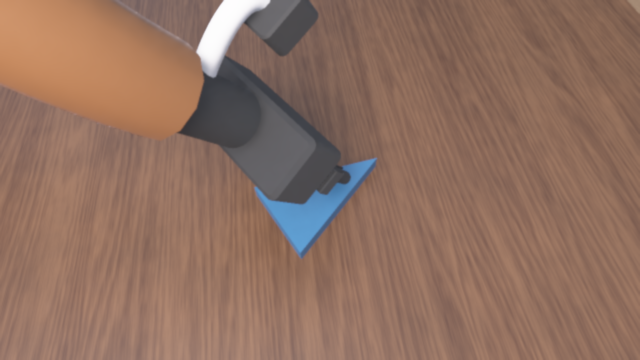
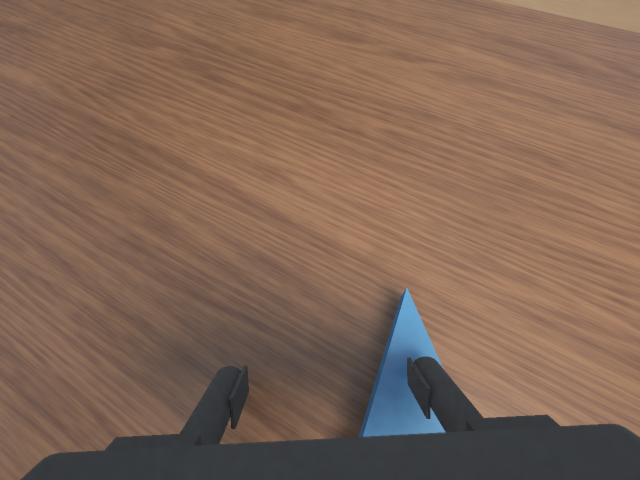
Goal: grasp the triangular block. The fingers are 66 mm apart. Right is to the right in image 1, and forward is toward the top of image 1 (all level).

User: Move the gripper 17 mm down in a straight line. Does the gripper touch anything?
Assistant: Yes.
